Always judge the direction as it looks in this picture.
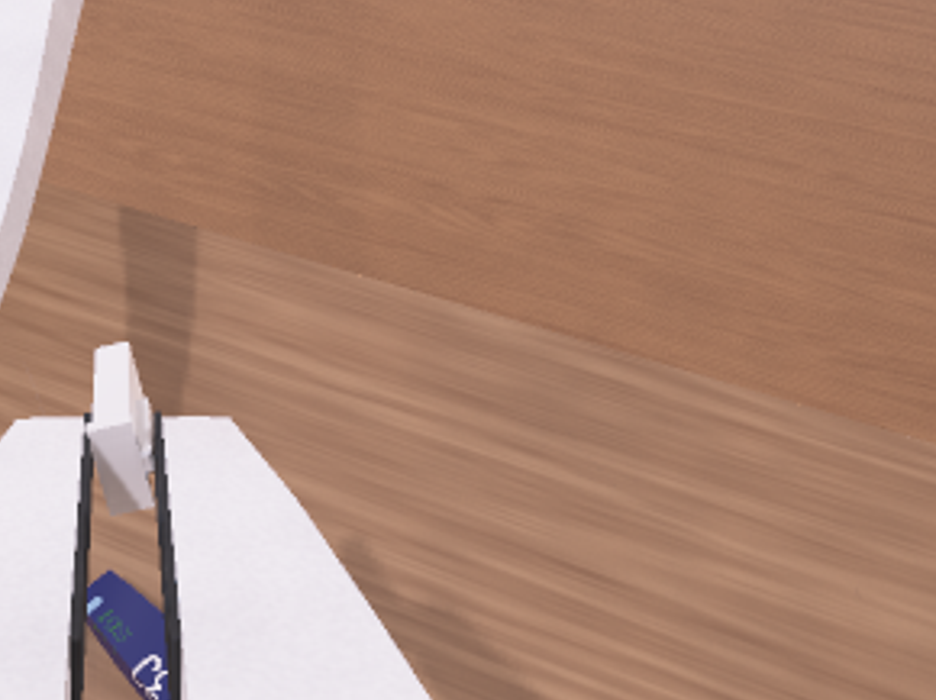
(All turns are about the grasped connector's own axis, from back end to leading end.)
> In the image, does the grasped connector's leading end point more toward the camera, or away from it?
Away

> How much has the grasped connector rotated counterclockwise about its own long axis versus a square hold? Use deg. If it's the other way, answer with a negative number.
14
